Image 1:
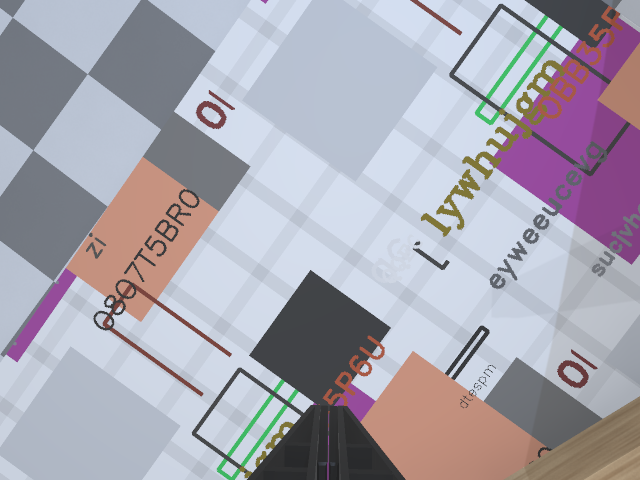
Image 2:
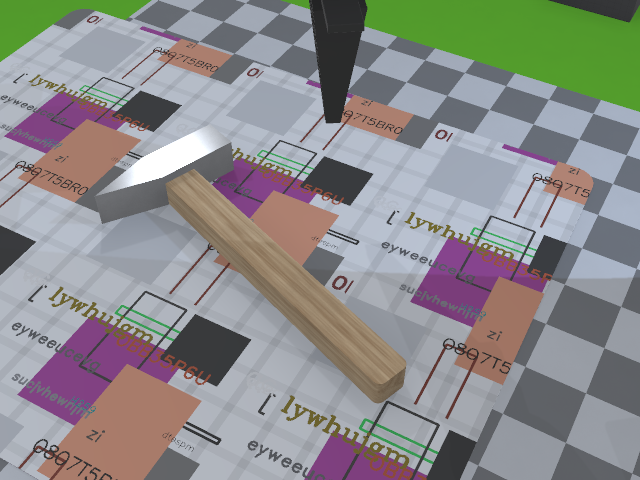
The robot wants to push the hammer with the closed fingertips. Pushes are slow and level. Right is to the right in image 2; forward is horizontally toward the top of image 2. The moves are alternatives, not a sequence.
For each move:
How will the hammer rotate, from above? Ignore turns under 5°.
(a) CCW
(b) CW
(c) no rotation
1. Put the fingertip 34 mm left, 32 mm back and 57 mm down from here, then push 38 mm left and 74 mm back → b
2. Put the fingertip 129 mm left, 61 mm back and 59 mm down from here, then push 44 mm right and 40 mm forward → a
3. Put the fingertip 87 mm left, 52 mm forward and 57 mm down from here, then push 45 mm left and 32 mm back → a
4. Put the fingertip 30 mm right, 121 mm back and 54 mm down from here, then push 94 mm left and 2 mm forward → b
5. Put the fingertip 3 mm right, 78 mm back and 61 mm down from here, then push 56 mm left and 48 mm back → b
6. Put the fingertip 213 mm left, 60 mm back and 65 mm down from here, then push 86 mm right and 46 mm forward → c
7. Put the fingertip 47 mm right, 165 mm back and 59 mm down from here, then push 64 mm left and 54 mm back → b
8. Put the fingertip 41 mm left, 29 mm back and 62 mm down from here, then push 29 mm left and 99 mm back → b
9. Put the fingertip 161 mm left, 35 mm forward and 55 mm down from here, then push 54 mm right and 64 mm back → c
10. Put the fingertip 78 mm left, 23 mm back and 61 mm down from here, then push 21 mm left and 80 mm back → b
